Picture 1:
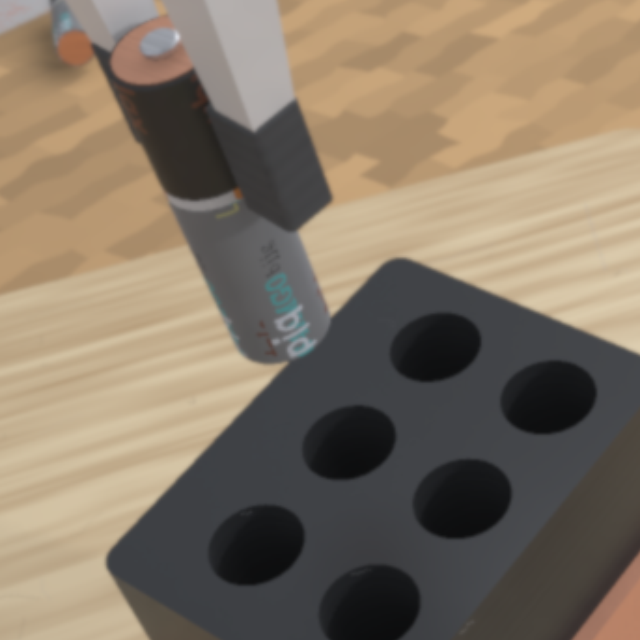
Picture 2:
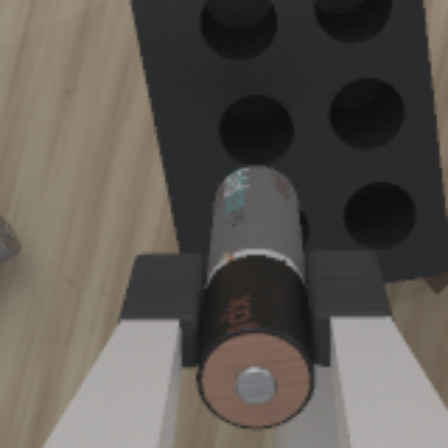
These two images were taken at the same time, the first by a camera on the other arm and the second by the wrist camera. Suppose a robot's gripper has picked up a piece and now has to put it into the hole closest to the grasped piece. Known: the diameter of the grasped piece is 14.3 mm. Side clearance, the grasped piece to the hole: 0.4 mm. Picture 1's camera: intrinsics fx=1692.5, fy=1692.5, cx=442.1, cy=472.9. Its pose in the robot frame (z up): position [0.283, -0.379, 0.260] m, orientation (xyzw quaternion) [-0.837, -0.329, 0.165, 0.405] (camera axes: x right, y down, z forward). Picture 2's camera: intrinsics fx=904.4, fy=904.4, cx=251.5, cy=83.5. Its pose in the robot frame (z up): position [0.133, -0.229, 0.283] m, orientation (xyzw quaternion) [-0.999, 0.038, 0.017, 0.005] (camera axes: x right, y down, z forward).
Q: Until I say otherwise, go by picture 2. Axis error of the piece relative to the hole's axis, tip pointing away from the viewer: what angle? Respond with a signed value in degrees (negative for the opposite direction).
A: -1
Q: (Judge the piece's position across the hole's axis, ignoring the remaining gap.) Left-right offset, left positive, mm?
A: 0.6 mm
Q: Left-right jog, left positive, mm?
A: -0.6 mm
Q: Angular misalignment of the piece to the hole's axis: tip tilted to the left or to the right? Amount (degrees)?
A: right, 1°
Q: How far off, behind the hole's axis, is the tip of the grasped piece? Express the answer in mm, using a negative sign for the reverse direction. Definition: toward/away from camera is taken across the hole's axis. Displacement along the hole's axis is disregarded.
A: 3.3
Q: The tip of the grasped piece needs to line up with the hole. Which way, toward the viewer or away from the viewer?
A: toward
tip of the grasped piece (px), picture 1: (282, 328)
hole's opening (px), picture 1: (348, 442)
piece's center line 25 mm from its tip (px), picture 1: (227, 200)
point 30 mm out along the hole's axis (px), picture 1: (300, 310)
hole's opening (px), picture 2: (256, 131)
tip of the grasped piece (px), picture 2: (256, 203)
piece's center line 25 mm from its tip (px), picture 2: (256, 276)
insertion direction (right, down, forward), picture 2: [-0.01, -0.27, 0.96]
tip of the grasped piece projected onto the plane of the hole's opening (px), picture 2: (254, 146)
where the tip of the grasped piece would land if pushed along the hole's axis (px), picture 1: (331, 454)
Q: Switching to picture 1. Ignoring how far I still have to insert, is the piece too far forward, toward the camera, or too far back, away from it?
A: It's too far forward.
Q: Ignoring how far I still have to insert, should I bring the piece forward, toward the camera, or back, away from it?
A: I should bring it back.
